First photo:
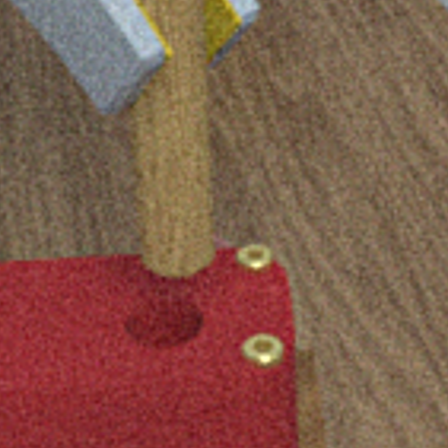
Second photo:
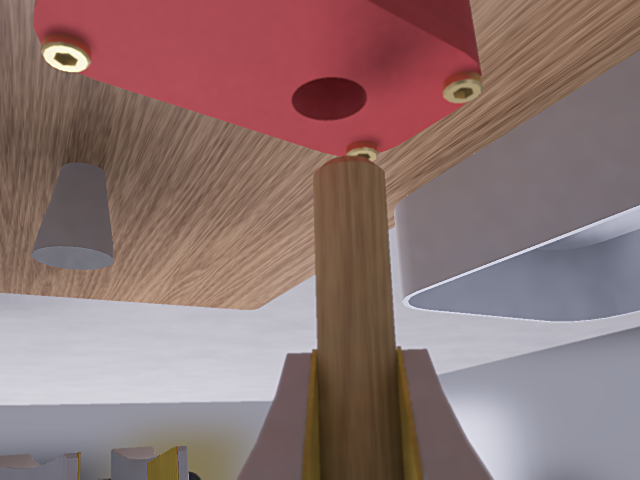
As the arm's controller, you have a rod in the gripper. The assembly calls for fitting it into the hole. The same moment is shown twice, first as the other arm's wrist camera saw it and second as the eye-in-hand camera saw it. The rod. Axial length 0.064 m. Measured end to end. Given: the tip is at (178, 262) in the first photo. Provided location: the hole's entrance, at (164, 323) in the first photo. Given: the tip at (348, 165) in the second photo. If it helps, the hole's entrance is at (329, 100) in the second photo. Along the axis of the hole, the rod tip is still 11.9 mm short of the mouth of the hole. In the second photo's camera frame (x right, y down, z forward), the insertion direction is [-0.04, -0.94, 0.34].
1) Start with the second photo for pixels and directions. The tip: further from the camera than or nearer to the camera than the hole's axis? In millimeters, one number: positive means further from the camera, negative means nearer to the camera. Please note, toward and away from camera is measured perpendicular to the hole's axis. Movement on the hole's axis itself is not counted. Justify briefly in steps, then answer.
The second photo: tip at (348, 165), hole at (329, 100)
The first photo: tip at (178, 262), hole at (164, 323)
Let g be the gap along the axis, d the offset away from the second photo's camera, and s the offset to the right in the second photo
s ≈ 2.6 mm
In the second photo it looks 10.9 mm out along the axis: 0.83 g + 0.56 d - 0.01 s = 10.9
In the first photo it looks 9.6 mm out along the axis: 0.8 g - 0.48 d + 0.35 s = 9.6
Solving: g = 11.9 mm, d = 1.8 mm
So: 1.8
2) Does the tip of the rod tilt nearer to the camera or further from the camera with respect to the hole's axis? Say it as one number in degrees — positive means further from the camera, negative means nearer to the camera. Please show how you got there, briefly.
If it were straight, the rod would be seen about 63° from end-on
It's seen about 65° from end-on
Its tail end leans 65 - 63 = 2° further from the camera, so its tip points nearer to the camera
So: -2
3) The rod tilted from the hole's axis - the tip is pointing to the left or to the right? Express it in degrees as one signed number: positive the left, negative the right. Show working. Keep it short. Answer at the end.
Tip at (348, 165)
30 mm back along its center line: (356, 345)
If it were straight, that would be at (359, 344)
The difference has a component of 3.4 px to the left
At about 6.6 px/mm, that's 3.4 / 6.6 = 0.5 mm
Its tail end leans asin(0.5 / 30) = 1° that way, so its tip points to the right
So: -1
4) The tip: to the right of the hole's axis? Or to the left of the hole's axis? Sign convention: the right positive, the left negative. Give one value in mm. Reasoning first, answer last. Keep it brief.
Tip at (348, 165), hole at (329, 100)
Gap along the axis ≈ 11.9 mm
Pushed straight in, it lands at (344, 105)
Its miss has a component of 14.9 px to the right
Scale that way ≈ 5.74 px/mm
Offset = 14.9 / 5.74 = 2.6 mm
So: 2.6
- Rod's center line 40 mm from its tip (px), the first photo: (162, 37)
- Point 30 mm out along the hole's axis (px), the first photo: (148, 166)
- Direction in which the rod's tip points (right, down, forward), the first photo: [0.07, 0.80, 0.60]
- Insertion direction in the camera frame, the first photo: [0.09, 0.82, 0.56]
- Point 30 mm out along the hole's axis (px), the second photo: (338, 265)
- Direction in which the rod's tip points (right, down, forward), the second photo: [-0.03, -0.96, 0.29]
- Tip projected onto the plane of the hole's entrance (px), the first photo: (183, 321)
